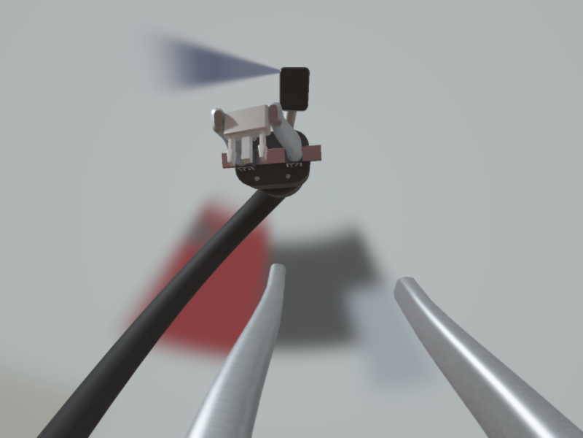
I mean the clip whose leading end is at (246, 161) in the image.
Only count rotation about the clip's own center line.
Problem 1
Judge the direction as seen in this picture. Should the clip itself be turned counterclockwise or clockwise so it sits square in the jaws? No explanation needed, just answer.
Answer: clockwise

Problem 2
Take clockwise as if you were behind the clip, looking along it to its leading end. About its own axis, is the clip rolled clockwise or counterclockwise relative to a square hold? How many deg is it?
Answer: 6° clockwise
